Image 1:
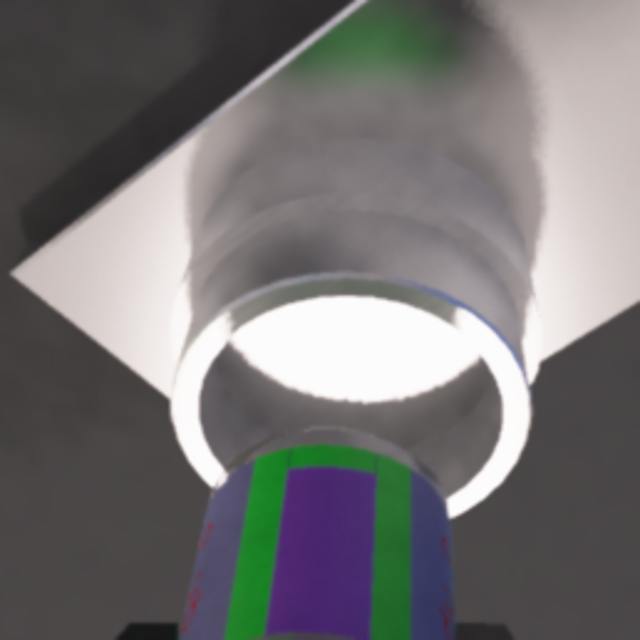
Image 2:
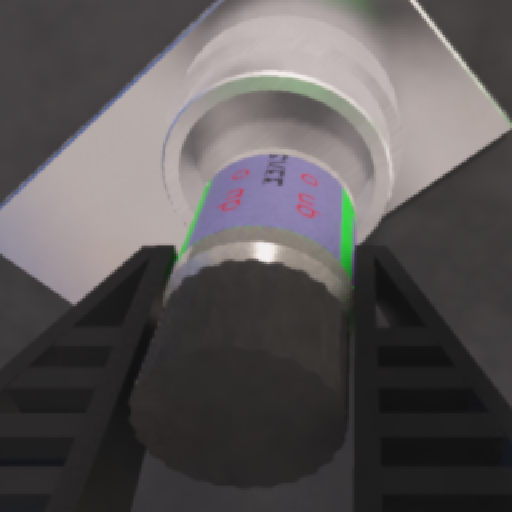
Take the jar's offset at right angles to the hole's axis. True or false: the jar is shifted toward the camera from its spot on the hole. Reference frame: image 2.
True

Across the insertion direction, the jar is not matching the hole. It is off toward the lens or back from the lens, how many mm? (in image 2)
Toward the lens, 1 mm.

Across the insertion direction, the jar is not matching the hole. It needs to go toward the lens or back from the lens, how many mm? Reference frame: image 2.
Back from the lens, 1 mm.

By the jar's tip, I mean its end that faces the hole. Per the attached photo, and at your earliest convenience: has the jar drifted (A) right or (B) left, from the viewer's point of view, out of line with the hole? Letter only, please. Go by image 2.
A

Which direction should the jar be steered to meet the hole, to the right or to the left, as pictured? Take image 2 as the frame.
It should be steered to the left.

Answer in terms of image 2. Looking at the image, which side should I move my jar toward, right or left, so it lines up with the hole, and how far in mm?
Left, 1 mm
